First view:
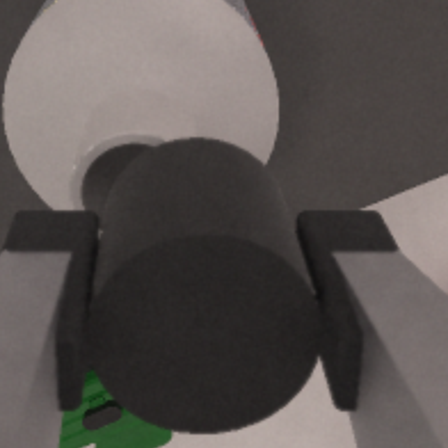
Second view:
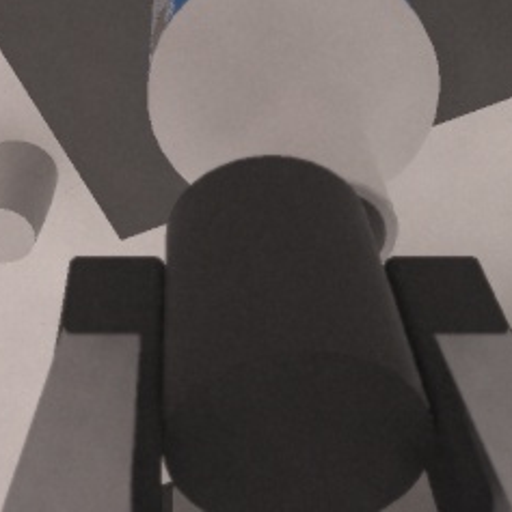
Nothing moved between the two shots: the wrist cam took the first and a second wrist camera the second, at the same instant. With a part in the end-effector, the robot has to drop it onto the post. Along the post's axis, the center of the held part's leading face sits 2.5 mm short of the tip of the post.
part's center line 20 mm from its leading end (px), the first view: [202, 315]
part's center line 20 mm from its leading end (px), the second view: [291, 403]
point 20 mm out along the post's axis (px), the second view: [366, 397]
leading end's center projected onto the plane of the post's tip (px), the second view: [264, 220]
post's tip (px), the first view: [135, 194]
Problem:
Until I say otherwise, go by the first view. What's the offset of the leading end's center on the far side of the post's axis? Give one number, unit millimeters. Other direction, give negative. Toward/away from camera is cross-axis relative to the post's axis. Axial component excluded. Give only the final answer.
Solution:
2
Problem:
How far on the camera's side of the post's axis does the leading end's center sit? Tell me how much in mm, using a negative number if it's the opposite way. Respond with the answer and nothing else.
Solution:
-2
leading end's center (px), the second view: [266, 236]
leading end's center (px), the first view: [195, 221]
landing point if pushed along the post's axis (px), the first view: [194, 212]
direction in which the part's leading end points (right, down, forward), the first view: [0.00, -0.38, 0.93]
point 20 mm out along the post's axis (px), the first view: [129, 280]
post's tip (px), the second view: [327, 237]
